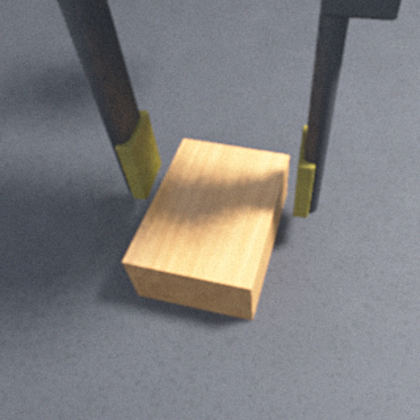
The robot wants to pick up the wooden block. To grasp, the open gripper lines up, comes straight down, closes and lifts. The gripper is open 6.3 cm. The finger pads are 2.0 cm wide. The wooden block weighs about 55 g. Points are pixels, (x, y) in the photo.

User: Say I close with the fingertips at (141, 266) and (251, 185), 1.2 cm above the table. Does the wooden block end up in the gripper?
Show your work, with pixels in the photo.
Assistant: Way in: a finger hits the wooden block at (270, 176).
Answer: No
